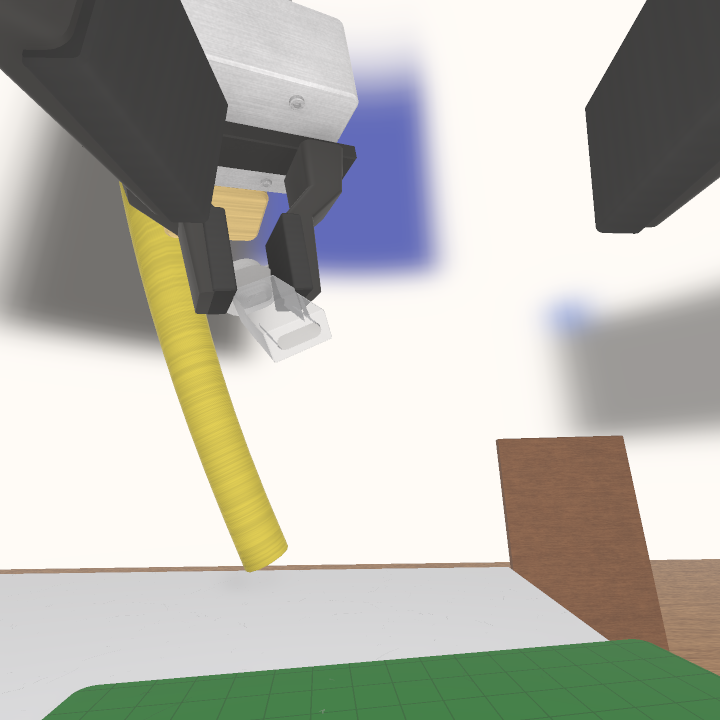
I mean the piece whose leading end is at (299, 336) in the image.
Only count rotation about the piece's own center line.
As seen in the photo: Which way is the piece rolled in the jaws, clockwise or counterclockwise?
Counterclockwise

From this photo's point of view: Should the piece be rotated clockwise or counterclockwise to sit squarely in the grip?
Clockwise

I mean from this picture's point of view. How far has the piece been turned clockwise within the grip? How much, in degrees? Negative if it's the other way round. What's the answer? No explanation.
-19
